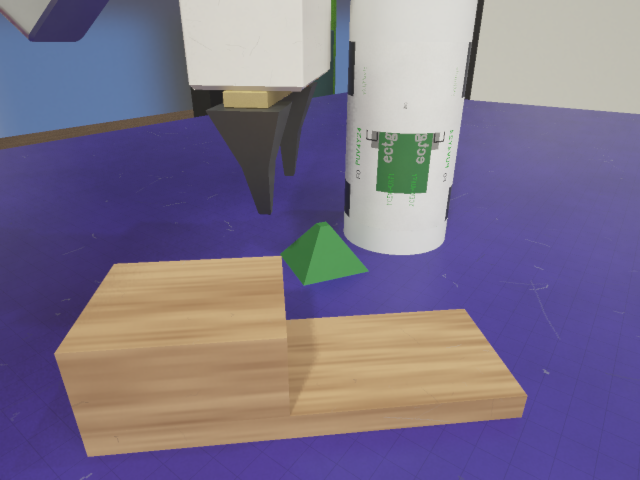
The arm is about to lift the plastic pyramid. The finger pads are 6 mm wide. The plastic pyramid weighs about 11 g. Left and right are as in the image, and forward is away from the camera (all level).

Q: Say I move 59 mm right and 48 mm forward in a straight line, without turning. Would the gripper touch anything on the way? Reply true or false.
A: true
